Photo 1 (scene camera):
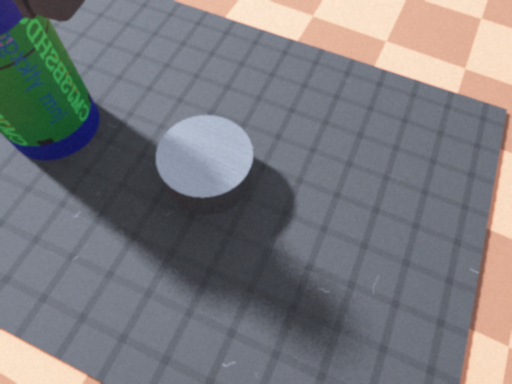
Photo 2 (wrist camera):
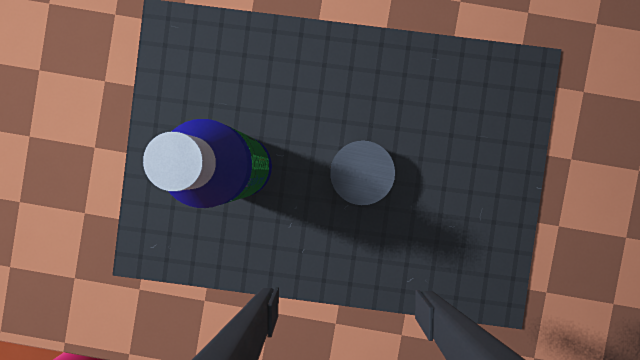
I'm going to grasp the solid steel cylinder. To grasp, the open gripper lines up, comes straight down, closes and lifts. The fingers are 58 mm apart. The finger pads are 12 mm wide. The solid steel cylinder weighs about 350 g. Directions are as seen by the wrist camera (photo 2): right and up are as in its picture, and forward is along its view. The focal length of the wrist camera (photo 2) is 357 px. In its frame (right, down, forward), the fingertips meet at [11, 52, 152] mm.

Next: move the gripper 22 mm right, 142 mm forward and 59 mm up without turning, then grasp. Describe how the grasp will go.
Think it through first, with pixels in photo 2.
Open fingertips: [325, 171] and [395, 172]
Their height above the table: 9 mm
Way in: clear.
The fingers overlap it by 12 mm from their tips.
Width at the pads: 50 mm
Once gripped, the pads press on it head-on.
Weight: about 350 g
Center of mass: [361, 172], 1 mm horizontally from the middle of where it's gripped
The pads can hold that.
Answer: It's held firmly, and lifts cleanly.

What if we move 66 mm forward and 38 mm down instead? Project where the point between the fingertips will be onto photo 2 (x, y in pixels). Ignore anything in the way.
[338, 327]

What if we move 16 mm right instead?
[383, 302]
